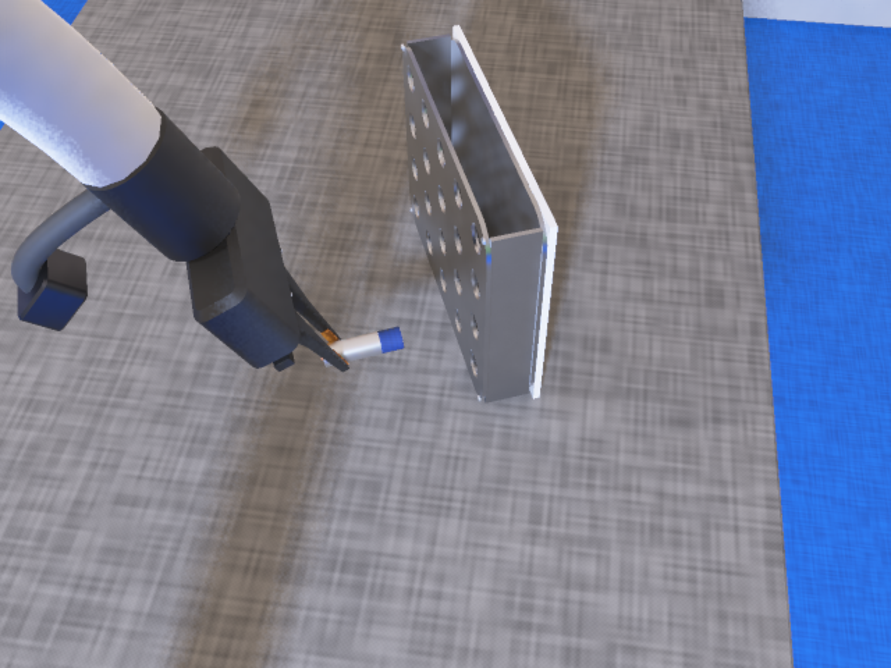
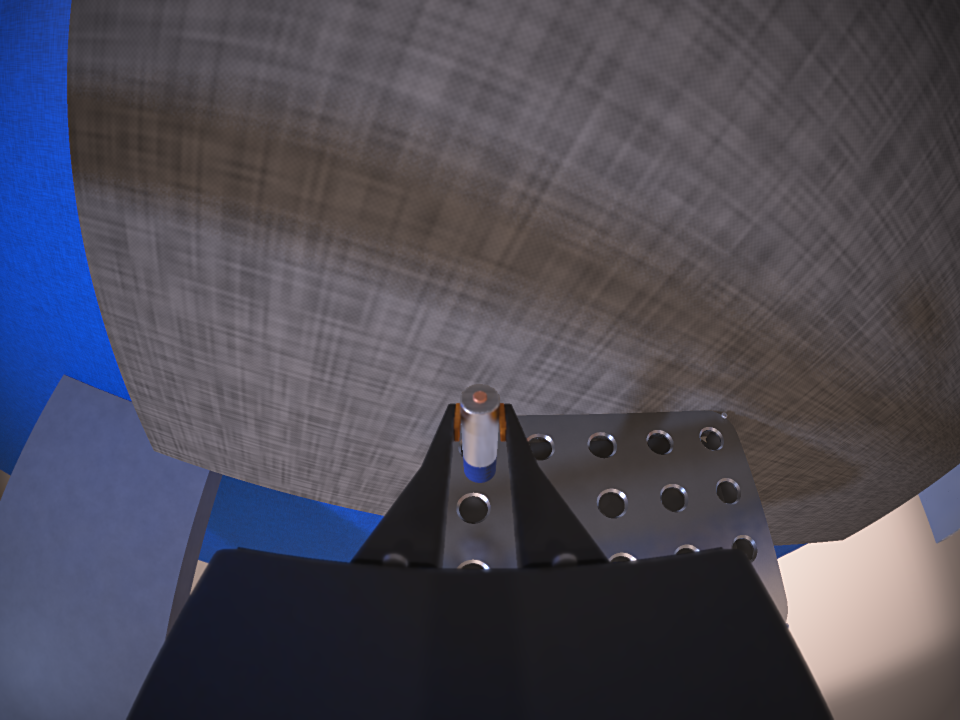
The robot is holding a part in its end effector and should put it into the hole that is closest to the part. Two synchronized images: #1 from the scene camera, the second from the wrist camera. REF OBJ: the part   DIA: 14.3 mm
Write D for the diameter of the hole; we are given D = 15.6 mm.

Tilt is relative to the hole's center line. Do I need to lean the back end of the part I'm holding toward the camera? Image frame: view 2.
Yes.
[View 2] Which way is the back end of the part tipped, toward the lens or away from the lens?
Away from the lens
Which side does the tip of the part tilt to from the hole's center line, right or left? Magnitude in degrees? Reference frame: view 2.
0°
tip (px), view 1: [401, 337]
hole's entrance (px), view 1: [474, 326]
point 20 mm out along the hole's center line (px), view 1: [443, 332]
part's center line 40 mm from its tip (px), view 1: [338, 352]
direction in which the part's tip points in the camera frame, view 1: [0.96, -0.23, 0.13]
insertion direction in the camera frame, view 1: [0.97, -0.21, 0.16]
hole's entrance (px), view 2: [473, 508]
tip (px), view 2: [479, 469]
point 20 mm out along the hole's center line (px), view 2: [472, 492]
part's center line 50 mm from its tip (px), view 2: [480, 398]
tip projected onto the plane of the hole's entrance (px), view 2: [479, 508]
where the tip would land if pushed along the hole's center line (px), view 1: [472, 321]
